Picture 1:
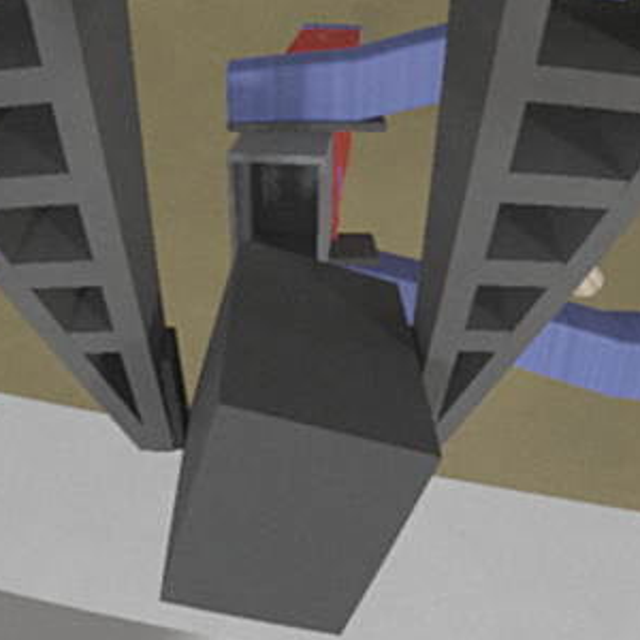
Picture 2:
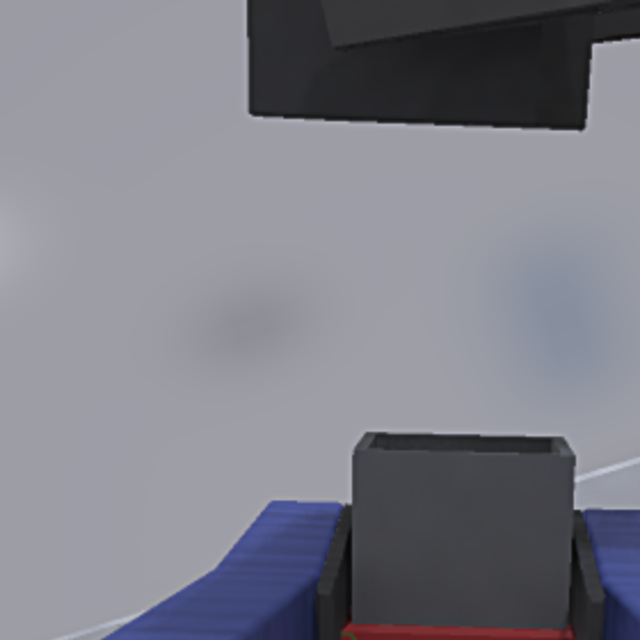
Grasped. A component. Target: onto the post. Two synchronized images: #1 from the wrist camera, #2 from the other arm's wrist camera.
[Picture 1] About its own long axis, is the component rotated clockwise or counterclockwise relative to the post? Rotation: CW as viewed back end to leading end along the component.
Clockwise
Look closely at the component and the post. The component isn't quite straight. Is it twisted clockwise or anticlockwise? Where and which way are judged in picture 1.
clockwise
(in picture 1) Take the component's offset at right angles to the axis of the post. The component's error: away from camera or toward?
Away from the camera.
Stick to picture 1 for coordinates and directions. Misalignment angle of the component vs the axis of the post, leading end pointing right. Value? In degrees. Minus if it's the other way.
-7
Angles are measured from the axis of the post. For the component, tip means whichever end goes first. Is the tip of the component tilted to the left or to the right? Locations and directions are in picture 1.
The tip is tilted to the left.
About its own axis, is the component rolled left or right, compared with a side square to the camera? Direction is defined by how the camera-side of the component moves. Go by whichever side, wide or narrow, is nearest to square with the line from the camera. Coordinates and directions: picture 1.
Right
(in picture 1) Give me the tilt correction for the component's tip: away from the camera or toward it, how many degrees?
Toward the camera, 3°
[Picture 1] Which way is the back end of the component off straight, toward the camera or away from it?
Toward the camera, by 3°.
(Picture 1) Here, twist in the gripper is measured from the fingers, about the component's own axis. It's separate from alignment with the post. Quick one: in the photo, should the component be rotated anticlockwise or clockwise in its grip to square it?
It should be rotated anticlockwise in its grip.
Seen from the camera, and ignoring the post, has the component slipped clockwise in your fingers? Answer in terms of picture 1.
Yes
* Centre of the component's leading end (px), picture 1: (287, 348)
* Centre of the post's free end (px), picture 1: (276, 219)
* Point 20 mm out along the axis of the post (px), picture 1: (256, 277)
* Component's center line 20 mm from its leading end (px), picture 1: (287, 449)
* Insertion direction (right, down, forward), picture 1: [0.12, -0.61, 0.79]
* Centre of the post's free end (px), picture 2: (464, 443)
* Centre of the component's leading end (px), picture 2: (424, 124)
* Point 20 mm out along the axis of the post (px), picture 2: (469, 242)
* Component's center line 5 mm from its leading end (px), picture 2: (426, 65)
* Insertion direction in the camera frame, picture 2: [-0.02, 0.98, 0.21]
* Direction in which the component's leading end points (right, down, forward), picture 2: [-0.04, 0.94, 0.33]
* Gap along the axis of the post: 30.3 mm
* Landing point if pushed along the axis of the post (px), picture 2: (418, 449)
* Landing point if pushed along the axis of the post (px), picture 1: (311, 246)
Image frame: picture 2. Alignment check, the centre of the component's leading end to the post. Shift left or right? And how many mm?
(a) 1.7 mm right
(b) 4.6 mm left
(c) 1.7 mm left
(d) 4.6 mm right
d
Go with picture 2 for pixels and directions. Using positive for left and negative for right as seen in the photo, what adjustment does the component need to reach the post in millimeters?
-4.6 mm
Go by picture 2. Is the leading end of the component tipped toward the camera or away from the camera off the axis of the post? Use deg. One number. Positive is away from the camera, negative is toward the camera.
+7
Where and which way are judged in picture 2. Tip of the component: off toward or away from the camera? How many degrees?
Away, 7°
